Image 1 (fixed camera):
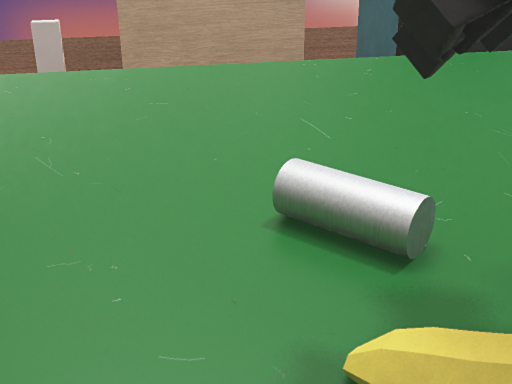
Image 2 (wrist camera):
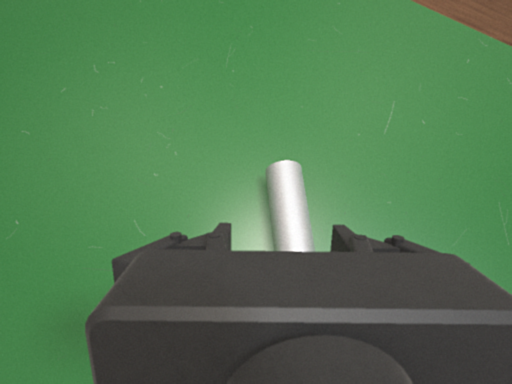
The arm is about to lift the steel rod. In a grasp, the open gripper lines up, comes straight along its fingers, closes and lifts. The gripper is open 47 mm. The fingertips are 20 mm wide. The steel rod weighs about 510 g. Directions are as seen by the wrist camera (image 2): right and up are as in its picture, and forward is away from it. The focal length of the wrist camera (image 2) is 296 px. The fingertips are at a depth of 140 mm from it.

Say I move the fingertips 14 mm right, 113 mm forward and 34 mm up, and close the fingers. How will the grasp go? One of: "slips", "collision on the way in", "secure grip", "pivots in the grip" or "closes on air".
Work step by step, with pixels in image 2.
Open fingertips: (259, 179) and (314, 180)
Their height above the table: 24 mm
Way in: clear.
The fingers overlap it by 19 mm from their tips.
Width at the pads: 31 mm
Once gripped, the pads press on it about 10° from head-on.
Weight: about 510 g
Center of mass: (289, 211)
The pads can hold that.
Answer: secure grip

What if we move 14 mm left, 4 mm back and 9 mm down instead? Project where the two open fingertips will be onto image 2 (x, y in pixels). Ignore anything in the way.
(199, 263) and (301, 265)

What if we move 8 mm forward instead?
(232, 239) and (326, 241)

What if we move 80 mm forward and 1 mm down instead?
(240, 225) and (303, 226)

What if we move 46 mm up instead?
(231, 145) and (330, 147)
